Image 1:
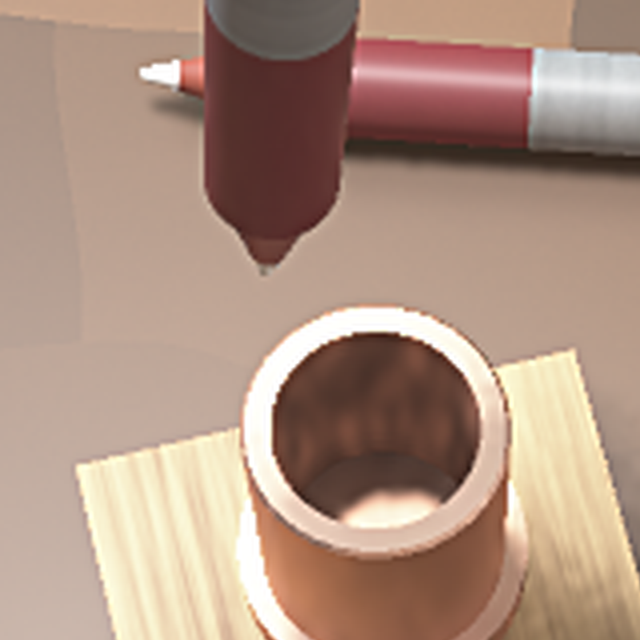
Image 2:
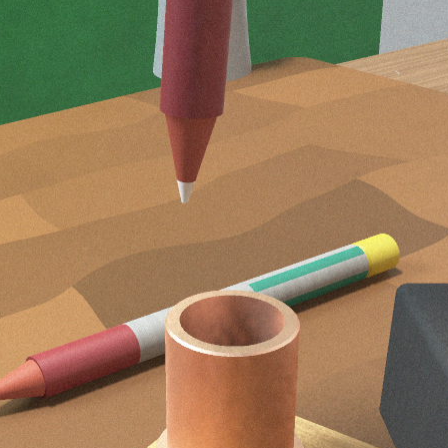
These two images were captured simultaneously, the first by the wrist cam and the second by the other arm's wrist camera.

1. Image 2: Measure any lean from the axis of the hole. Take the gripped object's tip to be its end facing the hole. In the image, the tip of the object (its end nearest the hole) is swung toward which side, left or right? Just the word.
left

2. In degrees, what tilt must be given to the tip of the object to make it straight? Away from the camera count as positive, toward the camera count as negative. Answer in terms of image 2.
+3.0°

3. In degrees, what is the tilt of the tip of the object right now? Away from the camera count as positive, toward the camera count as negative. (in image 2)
-3.0°

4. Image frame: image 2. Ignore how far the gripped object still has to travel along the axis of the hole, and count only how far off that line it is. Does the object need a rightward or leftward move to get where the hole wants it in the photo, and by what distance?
Rightward, 7.5 mm

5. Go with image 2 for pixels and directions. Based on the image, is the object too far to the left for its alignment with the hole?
Yes

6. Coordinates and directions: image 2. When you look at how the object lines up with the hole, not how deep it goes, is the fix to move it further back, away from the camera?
Yes
